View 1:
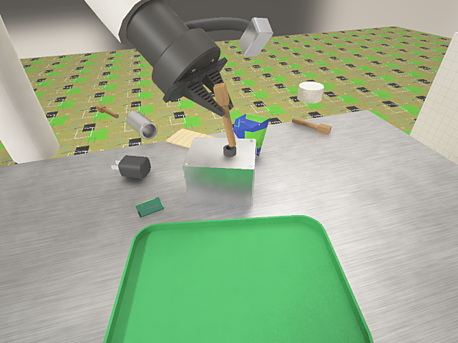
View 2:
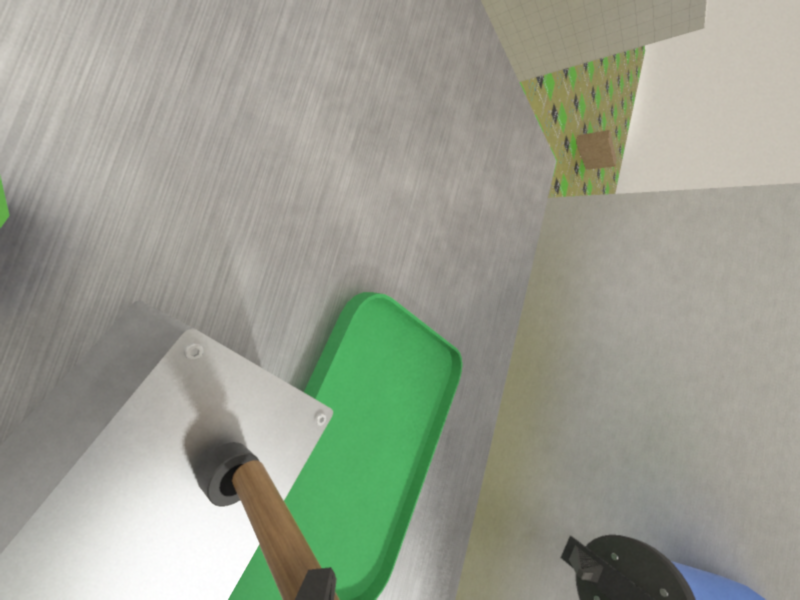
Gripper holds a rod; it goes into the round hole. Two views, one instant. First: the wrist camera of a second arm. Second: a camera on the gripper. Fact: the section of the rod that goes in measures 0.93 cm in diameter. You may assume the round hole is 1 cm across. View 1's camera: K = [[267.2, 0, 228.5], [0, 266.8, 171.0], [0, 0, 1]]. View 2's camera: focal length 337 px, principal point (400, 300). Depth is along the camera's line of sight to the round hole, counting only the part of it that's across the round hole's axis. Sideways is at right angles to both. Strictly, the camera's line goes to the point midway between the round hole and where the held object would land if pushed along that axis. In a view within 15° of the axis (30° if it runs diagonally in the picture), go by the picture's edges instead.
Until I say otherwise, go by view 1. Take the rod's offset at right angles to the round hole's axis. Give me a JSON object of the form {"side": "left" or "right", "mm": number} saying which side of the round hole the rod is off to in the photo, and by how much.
{"side": "right", "mm": 3.6}
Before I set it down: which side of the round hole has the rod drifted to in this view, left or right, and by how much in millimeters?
Right, 3.6 millimeters
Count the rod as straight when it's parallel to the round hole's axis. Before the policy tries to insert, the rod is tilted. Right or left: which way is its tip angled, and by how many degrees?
Right, 10 degrees
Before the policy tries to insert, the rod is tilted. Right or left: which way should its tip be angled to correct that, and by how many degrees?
Left, 10 degrees
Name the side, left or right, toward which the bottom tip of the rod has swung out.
right
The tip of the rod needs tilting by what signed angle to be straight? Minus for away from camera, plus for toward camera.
-3°
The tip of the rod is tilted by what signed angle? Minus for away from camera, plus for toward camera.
+3°
